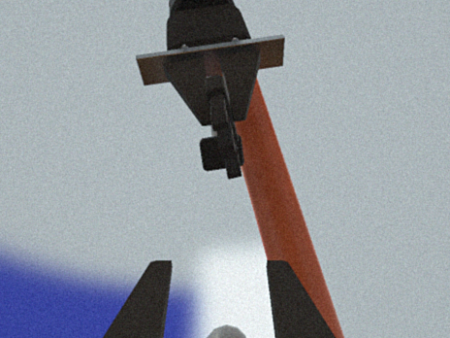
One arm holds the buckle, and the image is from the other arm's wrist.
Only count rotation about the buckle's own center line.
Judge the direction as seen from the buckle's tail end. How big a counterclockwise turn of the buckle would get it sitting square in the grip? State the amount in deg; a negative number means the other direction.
8
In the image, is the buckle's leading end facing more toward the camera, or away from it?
toward
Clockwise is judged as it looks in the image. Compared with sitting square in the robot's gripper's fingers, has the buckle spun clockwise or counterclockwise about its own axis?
counterclockwise
